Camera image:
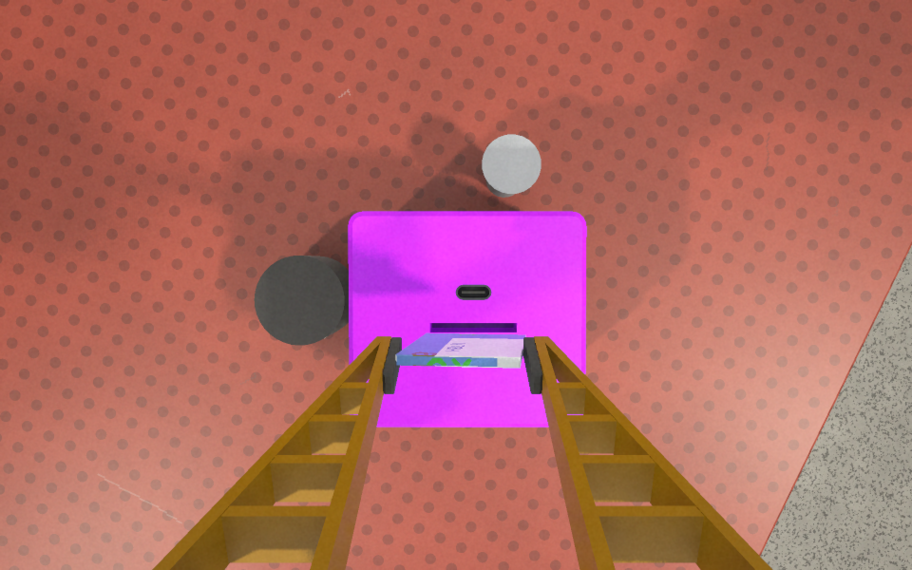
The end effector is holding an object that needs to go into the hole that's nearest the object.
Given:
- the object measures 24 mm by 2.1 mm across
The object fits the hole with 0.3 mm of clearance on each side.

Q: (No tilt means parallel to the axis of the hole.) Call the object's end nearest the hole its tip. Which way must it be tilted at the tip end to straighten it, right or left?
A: left
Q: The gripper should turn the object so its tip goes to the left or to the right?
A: So the tip goes to the left.
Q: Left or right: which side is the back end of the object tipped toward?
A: Left
